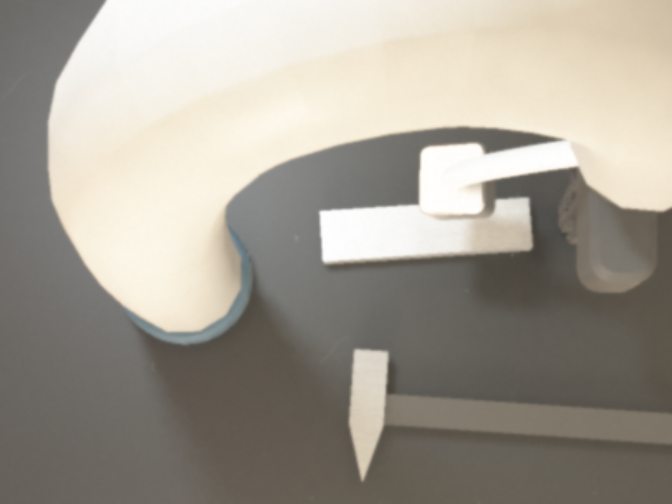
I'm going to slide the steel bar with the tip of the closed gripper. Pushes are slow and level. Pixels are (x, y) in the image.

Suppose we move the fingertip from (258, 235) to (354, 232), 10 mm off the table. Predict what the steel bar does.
It slides along with almost no turn.
